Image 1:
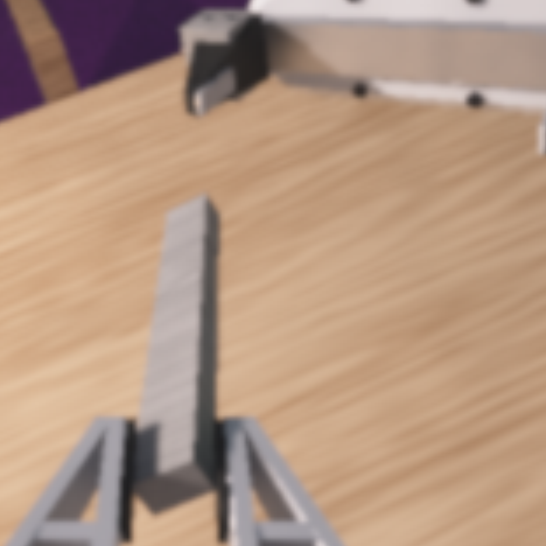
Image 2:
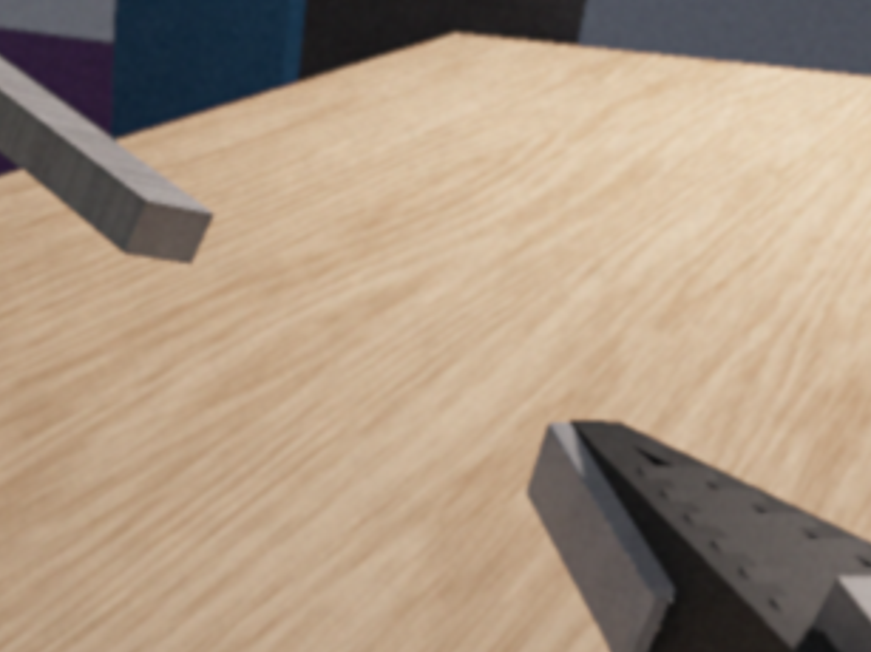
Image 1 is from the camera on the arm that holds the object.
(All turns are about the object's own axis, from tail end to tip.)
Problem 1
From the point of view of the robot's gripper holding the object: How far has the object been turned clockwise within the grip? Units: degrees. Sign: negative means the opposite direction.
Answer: -31
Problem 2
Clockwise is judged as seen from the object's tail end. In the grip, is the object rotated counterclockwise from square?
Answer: yes
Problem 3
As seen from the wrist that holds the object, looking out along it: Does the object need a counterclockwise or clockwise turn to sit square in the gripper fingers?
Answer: clockwise
